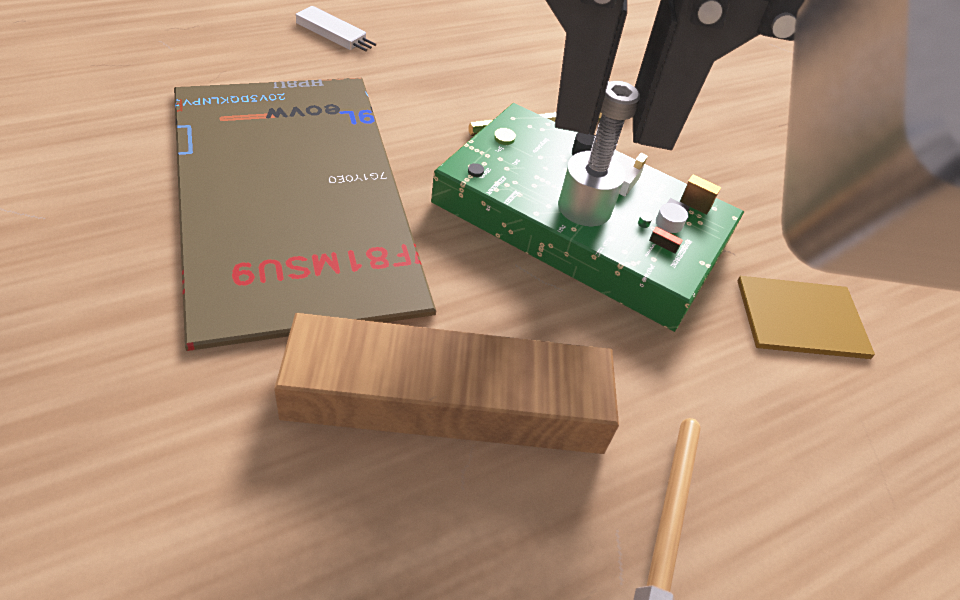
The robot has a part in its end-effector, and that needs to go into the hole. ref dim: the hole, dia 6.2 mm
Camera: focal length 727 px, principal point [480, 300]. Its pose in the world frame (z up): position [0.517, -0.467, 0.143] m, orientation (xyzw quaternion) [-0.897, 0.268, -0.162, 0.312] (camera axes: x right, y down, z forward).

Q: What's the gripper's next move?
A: It's lined up and straight, so push it straight in.

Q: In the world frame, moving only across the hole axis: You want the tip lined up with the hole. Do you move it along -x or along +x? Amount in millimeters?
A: -x, 0.1 mm

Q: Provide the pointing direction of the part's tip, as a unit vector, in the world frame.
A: [0.00, 0.00, -1.00]

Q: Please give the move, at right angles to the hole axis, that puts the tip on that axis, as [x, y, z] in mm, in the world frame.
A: [-0.1, 0.0, 0.0]

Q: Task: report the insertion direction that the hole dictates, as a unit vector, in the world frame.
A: [0.00, 0.00, -1.00]
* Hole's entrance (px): [596, 169]
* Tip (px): [598, 164]
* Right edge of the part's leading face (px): [609, 167]
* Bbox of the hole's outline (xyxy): [585, 162, 608, 177]
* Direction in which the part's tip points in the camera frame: [-0.12, 0.65, 0.75]
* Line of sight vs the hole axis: 53 deg
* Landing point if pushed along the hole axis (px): [596, 169]
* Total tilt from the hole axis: 0 deg
